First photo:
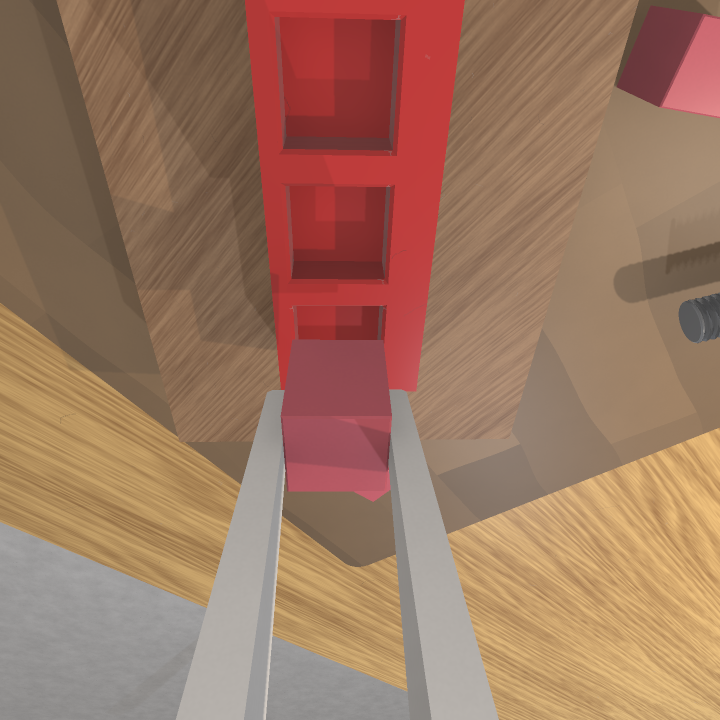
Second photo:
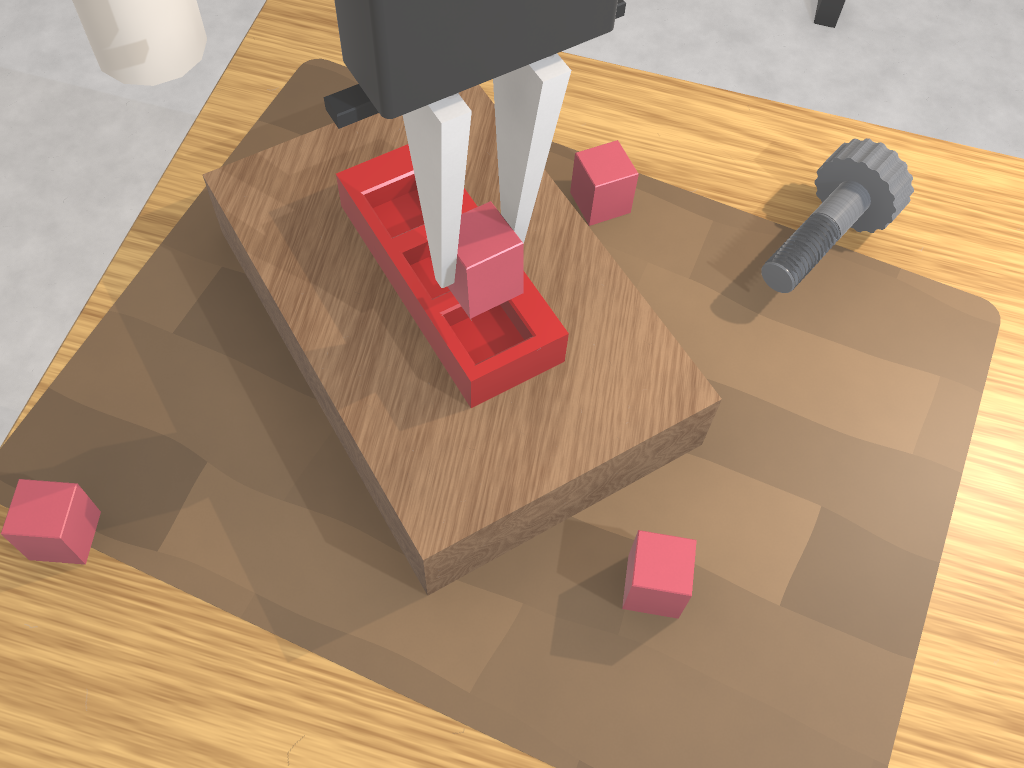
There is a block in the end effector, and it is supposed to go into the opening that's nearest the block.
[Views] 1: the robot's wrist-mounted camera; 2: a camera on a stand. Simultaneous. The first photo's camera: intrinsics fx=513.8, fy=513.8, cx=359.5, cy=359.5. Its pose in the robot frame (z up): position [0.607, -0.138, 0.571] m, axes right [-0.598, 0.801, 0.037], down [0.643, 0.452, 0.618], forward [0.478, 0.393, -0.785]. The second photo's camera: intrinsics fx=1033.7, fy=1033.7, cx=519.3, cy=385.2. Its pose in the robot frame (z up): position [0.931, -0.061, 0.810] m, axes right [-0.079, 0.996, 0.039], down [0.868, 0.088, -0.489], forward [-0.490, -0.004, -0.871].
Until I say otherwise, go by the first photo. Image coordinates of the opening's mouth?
[338, 344]
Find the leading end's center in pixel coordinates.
[338, 375]
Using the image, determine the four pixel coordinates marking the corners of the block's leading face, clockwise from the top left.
[294, 340], [381, 340], [377, 407], [298, 407]
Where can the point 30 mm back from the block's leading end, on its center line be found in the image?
[336, 448]
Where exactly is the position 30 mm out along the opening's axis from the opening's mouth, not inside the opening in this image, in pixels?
[338, 406]
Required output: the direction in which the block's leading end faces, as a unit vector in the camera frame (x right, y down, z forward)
[-0.02, -0.57, 0.82]
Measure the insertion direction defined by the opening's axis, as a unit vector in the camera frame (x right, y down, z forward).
[-0.04, -0.62, 0.79]
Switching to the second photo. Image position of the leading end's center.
[481, 285]
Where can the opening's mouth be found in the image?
[487, 324]
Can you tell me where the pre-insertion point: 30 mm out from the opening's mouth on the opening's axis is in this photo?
[488, 284]
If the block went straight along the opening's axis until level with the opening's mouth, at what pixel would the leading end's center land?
[481, 315]
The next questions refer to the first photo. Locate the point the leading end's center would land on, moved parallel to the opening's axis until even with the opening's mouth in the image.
[337, 331]
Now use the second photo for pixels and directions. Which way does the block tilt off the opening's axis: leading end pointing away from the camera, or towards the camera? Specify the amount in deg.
Towards, 2°
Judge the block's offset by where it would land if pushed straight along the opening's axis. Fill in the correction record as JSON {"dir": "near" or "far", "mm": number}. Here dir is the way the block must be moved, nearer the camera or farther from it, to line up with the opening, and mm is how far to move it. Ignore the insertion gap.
{"dir": "near", "mm": 5}
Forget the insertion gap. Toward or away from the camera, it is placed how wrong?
Too far away from the camera
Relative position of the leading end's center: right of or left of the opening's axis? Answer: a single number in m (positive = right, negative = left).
-0.003
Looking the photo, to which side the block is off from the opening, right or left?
Left
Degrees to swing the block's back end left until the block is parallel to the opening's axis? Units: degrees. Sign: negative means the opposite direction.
-2
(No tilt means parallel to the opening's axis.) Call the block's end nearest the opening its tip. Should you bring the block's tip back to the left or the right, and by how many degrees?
The left, 2°
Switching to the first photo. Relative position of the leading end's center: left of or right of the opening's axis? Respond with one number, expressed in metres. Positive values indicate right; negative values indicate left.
0.000
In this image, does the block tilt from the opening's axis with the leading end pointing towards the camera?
No
